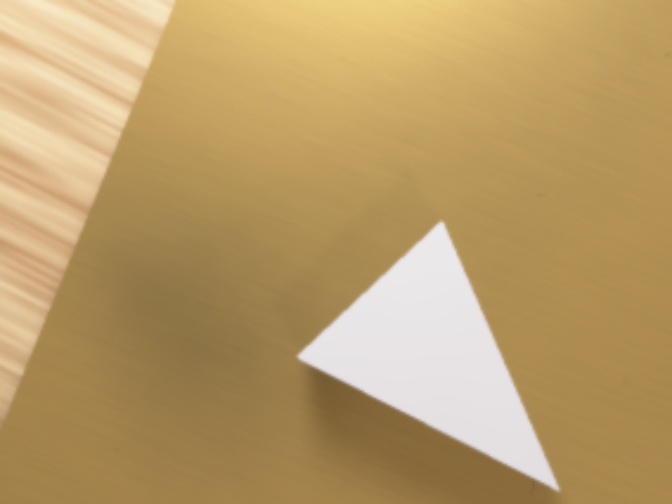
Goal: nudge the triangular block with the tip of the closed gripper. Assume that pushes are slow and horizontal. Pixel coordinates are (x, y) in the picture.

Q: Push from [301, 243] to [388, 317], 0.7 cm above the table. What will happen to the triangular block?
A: It slides along with almost no turn.
